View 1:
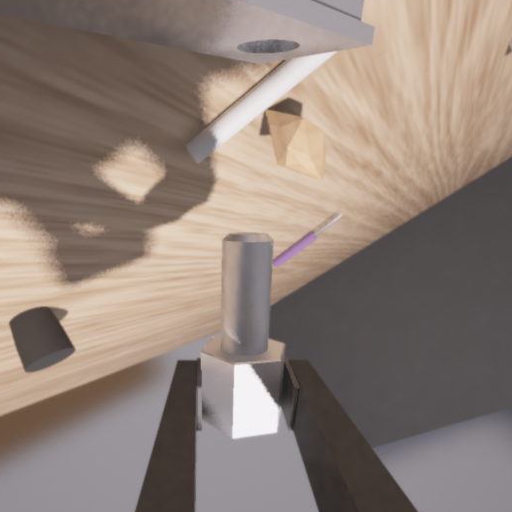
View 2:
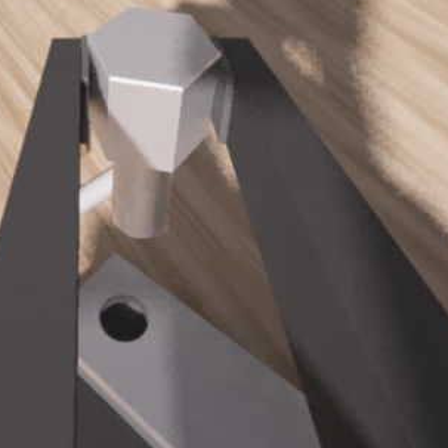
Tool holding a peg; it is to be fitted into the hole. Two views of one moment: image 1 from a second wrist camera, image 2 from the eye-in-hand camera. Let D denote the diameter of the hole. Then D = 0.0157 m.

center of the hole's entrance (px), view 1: (268, 46)
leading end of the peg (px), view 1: (247, 233)
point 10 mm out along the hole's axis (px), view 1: (264, 93)
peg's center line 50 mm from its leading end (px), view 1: (242, 384)
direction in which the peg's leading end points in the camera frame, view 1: [0.00, -0.96, -0.29]
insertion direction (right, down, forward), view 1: [0.00, -0.89, -0.45]
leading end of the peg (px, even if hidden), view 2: (138, 215)
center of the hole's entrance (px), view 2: (123, 317)
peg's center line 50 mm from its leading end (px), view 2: (149, 83)
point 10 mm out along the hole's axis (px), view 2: (124, 295)
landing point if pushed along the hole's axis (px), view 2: (133, 328)
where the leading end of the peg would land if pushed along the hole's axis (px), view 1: (259, 43)

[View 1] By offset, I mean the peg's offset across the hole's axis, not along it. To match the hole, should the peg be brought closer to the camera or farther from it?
Farther

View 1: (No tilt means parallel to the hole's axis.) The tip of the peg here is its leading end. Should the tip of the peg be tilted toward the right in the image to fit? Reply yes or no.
yes

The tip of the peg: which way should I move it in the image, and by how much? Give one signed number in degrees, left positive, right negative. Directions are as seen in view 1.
-2°

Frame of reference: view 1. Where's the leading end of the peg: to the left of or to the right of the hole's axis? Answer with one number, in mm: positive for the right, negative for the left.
-2

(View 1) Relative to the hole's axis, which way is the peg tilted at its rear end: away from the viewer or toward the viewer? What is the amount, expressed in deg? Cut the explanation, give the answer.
toward, 10°

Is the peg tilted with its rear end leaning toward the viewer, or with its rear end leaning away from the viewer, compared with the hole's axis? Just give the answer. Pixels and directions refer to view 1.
toward

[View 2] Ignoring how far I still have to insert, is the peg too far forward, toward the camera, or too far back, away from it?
It's too far forward.

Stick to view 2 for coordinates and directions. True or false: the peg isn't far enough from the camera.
True
